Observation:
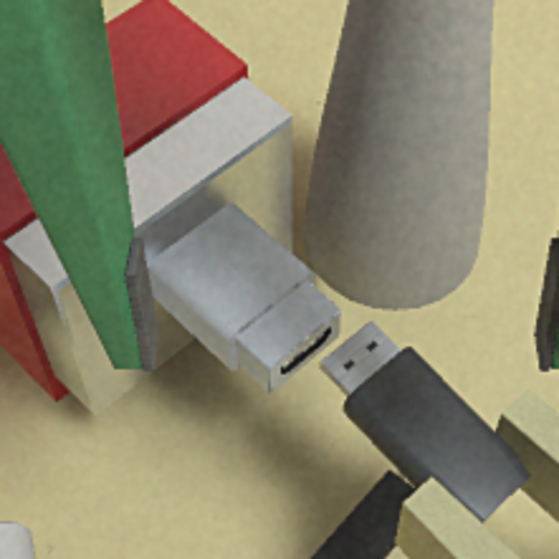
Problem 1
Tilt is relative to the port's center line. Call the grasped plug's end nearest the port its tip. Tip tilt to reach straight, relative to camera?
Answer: 8° away from the camera.
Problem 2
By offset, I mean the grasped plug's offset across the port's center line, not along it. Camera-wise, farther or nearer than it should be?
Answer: Nearer
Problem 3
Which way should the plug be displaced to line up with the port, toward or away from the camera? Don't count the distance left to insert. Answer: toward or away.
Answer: away
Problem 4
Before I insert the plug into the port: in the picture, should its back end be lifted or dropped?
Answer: Lifted
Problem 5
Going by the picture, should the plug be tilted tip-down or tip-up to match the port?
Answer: tip-down
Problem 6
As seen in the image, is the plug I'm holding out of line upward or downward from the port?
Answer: upward
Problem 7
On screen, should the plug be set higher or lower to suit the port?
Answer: lower
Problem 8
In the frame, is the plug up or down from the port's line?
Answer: It's up from the line in the frame.
